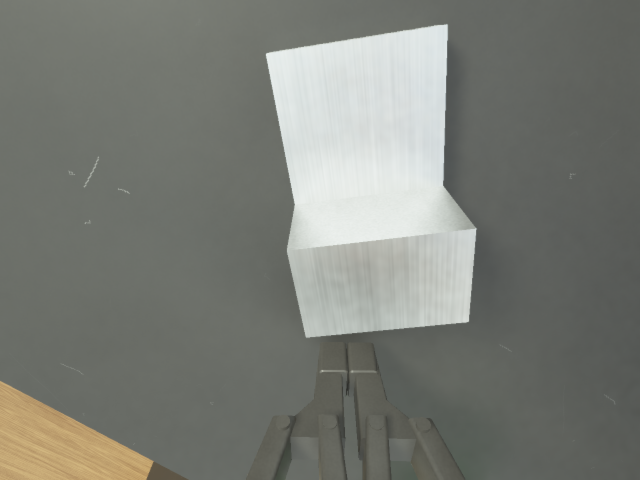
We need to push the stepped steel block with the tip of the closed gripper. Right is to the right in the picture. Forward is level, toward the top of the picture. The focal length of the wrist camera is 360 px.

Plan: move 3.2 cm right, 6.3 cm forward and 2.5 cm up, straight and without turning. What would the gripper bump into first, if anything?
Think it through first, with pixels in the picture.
Path of the gripper's tip: (346, 354) to (475, 264)
Height above the table: 0.7 cm to 3.2 cm
After 4.5 cm, a finger hits the stepped steel block at (391, 324).
Answer: The stepped steel block

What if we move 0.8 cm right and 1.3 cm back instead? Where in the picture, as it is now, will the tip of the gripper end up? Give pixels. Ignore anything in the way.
(362, 375)

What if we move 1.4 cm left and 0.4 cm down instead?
(312, 346)

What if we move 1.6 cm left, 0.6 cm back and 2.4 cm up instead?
(306, 415)

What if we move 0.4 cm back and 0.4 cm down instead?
(345, 354)
